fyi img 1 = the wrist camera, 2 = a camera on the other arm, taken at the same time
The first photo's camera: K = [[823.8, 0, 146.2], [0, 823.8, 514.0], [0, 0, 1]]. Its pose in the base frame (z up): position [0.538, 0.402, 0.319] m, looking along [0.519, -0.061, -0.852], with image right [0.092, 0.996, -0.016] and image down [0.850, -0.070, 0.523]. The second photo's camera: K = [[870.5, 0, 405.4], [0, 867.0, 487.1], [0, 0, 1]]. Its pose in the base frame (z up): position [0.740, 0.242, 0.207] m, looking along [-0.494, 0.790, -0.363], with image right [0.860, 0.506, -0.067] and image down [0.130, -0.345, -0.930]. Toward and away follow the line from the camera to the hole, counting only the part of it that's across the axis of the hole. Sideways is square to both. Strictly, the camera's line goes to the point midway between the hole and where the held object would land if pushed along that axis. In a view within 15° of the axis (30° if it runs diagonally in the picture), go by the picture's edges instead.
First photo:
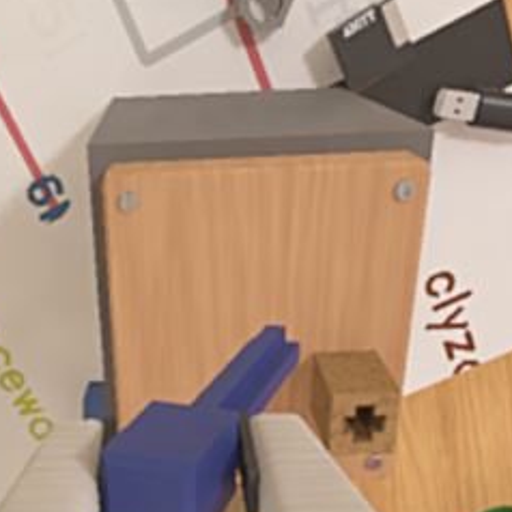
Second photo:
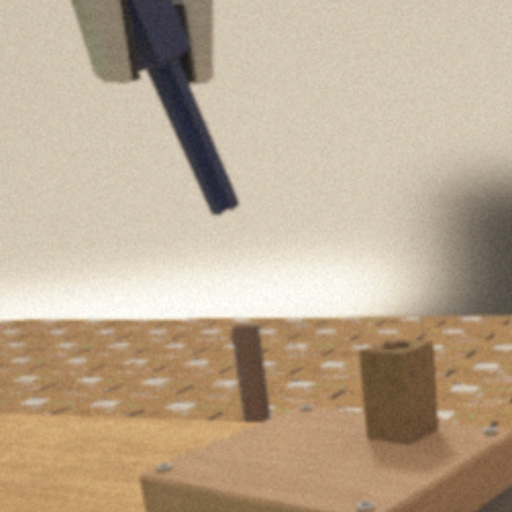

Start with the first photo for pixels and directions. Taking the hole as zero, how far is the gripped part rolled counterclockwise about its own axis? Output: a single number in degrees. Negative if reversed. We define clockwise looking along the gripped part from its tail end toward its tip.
0
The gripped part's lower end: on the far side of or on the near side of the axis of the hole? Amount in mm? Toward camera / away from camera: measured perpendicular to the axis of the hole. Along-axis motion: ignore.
Near side, 39 mm
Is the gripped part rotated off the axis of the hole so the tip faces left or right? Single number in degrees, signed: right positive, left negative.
20
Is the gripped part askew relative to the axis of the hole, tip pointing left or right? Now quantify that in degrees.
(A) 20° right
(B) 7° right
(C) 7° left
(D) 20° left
A
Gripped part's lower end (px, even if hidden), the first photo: (276, 348)
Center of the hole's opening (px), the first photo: (363, 425)
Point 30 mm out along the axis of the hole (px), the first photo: (398, 495)
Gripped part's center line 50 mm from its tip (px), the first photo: (151, 498)
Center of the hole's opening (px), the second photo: (396, 345)
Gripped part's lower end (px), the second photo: (225, 208)
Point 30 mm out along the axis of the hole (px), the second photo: (388, 229)
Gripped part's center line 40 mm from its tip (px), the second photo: (152, 41)
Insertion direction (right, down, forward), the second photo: [0.07, 0.93, 0.36]
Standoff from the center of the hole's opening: 38 mm
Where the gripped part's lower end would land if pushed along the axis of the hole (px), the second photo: (246, 357)
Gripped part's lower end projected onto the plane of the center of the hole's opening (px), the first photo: (253, 279)
